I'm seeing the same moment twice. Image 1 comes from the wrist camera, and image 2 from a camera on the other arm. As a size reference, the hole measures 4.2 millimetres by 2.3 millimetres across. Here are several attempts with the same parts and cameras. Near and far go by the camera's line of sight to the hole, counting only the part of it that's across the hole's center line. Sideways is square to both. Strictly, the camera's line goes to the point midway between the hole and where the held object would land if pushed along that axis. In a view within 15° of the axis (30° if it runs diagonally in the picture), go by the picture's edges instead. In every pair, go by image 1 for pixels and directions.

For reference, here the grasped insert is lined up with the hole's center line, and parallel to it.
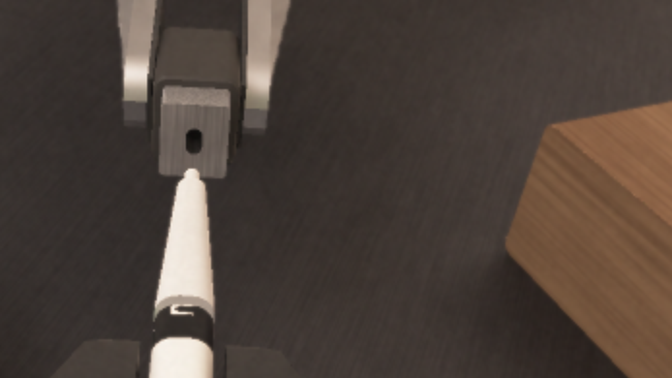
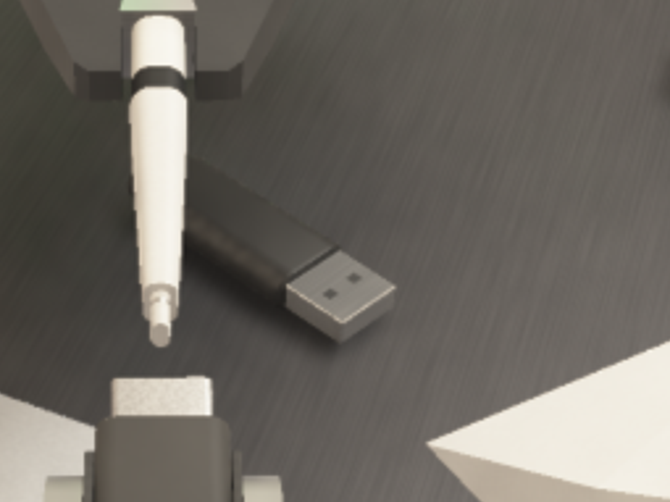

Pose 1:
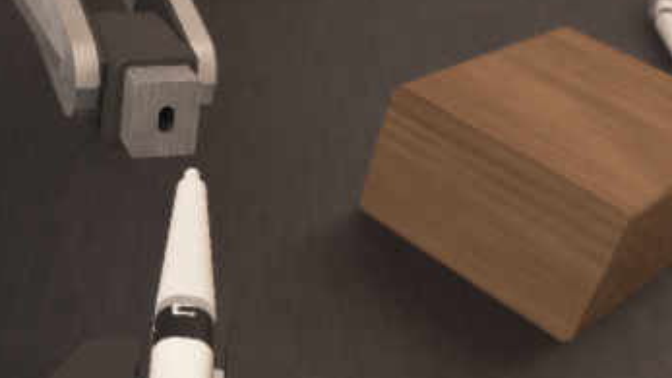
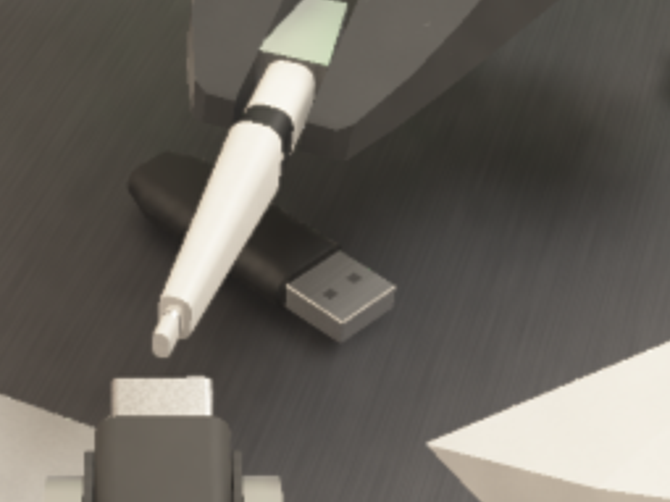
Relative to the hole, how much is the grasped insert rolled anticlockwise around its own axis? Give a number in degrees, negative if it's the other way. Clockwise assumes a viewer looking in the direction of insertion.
0
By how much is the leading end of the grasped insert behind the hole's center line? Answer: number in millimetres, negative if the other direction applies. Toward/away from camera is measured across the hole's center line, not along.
+3
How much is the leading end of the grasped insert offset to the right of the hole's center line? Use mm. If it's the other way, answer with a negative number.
-2
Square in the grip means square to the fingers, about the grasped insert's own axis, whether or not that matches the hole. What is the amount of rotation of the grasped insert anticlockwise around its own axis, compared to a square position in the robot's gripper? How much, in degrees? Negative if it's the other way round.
-3
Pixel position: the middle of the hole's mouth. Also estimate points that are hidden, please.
(166, 119)
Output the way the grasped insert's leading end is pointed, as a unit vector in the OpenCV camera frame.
[0.01, -0.56, 0.83]

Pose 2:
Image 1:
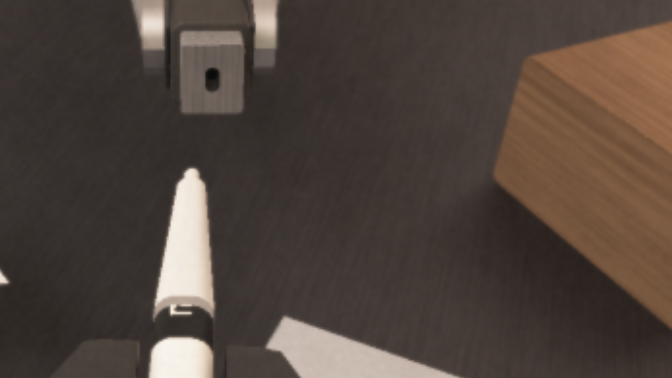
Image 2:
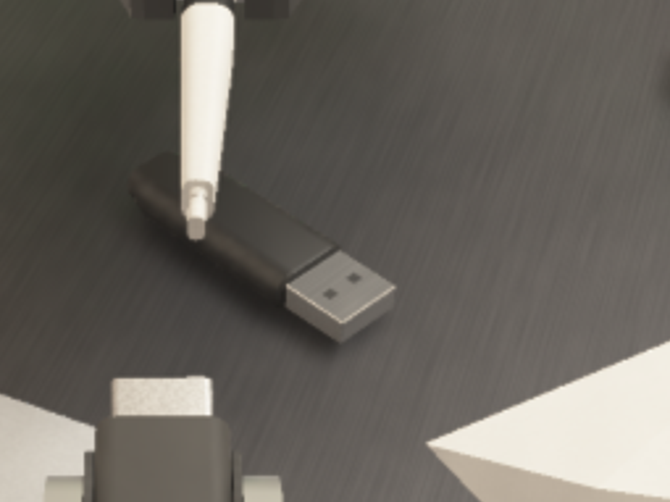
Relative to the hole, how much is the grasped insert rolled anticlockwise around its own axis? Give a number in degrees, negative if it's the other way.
0
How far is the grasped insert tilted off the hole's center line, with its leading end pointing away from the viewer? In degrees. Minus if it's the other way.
0
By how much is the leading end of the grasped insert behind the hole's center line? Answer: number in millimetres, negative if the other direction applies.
+1
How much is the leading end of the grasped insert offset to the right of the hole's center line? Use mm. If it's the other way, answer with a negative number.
-4
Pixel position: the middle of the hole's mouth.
(212, 79)
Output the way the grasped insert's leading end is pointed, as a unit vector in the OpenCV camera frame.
[0.01, -0.56, 0.83]

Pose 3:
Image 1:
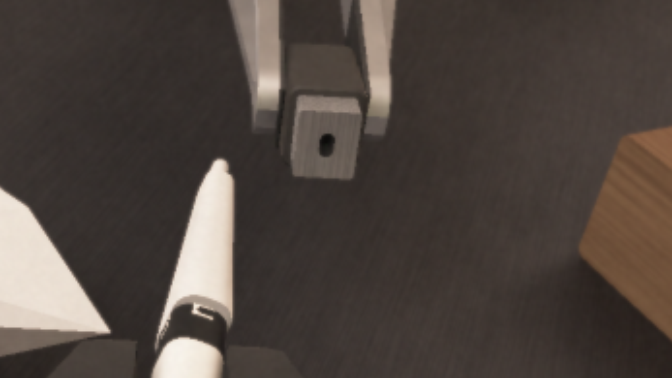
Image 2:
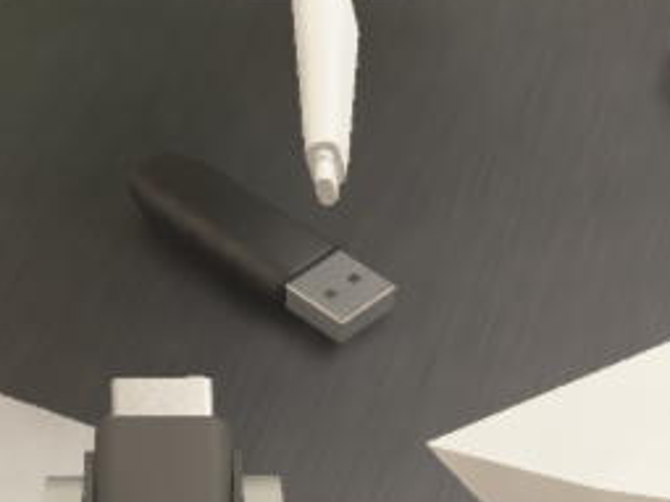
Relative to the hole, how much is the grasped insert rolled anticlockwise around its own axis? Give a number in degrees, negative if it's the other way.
-19
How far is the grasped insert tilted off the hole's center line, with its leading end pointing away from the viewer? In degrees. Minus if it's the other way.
-3
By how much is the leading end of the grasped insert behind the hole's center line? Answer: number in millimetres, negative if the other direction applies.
-10
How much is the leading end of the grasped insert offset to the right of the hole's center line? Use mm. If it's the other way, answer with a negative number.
-16
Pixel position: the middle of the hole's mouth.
(326, 145)
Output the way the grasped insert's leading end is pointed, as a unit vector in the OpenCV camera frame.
[0.09, -0.59, 0.80]

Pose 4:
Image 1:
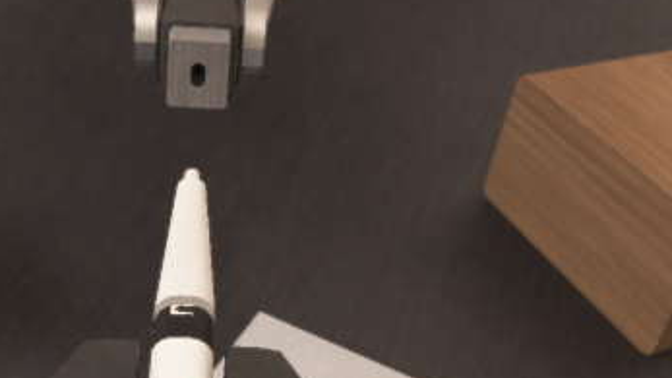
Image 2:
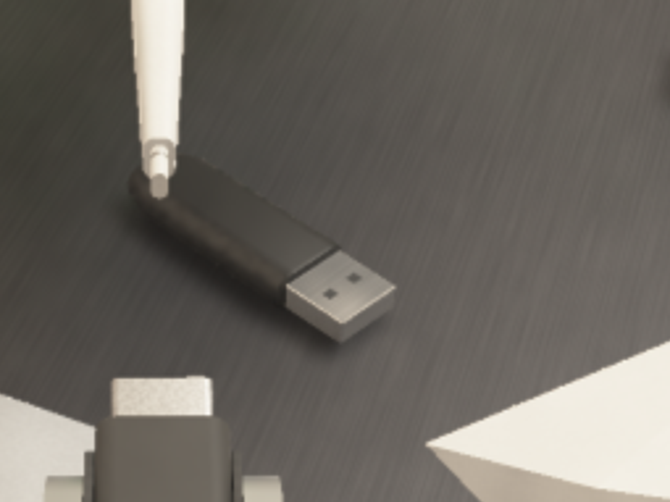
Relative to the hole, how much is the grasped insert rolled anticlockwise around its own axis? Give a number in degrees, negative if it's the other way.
0
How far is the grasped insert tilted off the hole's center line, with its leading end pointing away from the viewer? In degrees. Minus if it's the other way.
0
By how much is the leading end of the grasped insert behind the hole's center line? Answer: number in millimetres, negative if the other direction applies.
0
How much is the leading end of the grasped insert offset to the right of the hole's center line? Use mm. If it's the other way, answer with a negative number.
0
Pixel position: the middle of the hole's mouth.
(197, 75)
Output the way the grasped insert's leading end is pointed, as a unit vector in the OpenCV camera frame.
[0.01, -0.55, 0.83]

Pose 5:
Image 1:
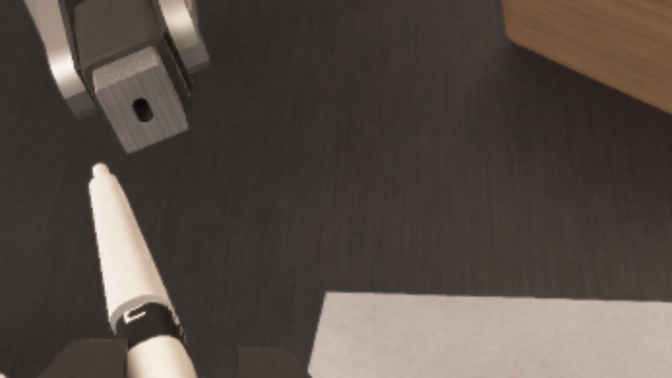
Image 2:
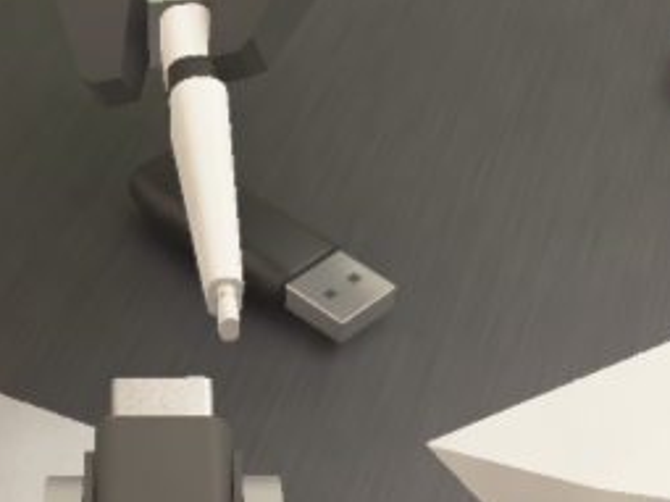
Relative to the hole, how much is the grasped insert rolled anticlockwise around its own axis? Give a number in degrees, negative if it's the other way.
-1
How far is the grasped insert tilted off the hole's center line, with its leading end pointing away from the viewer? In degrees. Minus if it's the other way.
+3
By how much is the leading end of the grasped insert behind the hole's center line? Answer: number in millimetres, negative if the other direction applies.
+2
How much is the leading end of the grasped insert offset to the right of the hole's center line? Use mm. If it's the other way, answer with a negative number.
-7
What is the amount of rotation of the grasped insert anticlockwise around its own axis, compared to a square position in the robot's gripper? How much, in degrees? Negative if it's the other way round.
+23
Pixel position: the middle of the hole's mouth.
(142, 110)
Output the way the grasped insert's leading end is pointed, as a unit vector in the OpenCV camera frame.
[-0.24, -0.57, 0.79]
